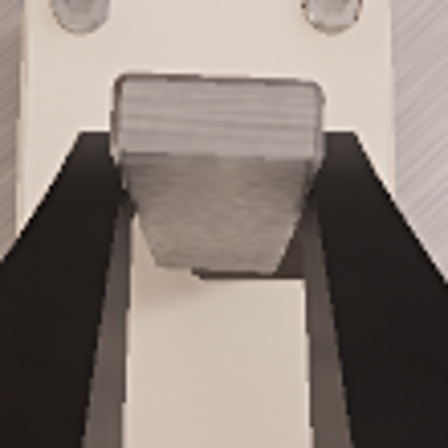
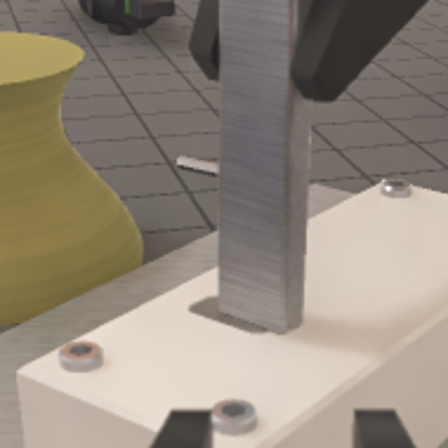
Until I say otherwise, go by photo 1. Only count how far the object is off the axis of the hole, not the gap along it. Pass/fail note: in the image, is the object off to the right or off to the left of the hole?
Off to the left
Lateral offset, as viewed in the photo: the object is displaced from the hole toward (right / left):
Left
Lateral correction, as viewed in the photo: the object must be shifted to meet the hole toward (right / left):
Right
